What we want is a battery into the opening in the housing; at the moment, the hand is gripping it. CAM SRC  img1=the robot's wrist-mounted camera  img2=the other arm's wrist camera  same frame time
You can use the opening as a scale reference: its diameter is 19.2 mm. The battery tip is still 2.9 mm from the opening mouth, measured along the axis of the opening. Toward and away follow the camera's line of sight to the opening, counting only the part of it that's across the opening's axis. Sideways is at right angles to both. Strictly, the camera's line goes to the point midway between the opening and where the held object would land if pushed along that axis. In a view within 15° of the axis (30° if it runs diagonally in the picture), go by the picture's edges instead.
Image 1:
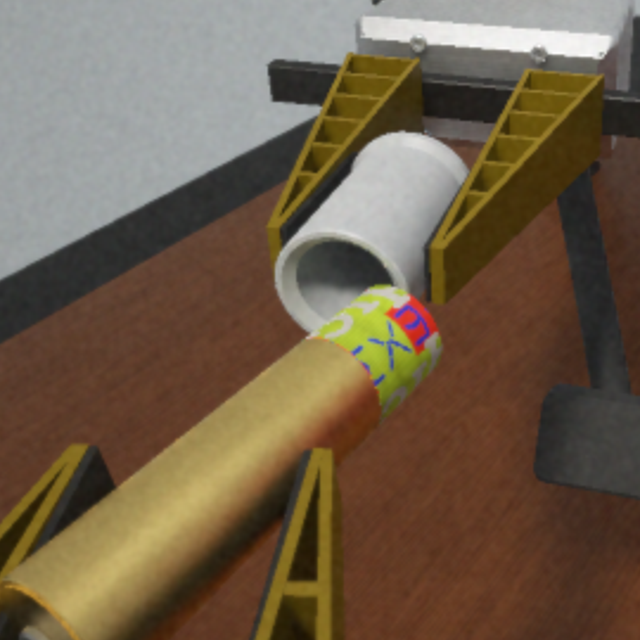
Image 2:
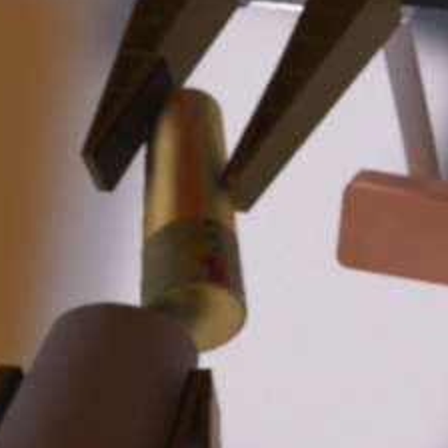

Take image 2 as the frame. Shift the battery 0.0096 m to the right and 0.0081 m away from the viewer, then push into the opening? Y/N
No. That move goes the wrong way. Swing the battery's rear end 15 degrees to the right and 7 degrees toward the viewer, pivoting on its leading end. Move the battery 0.0096 m to the left and 0.0081 m away from the viewer. Then push it straight in.
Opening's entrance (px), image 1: (341, 292)
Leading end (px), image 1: (399, 329)
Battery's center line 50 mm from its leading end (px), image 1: (160, 545)
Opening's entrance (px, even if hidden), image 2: (125, 349)
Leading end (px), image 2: (194, 321)
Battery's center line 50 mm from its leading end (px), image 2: (186, 152)
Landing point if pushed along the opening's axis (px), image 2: (190, 335)
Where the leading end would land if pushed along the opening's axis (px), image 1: (405, 319)

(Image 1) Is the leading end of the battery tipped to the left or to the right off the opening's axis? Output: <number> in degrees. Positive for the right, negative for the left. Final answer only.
14

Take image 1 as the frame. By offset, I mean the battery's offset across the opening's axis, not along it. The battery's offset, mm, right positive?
12.4 mm

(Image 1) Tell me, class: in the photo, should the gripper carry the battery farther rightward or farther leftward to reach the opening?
It should carry it farther leftward.
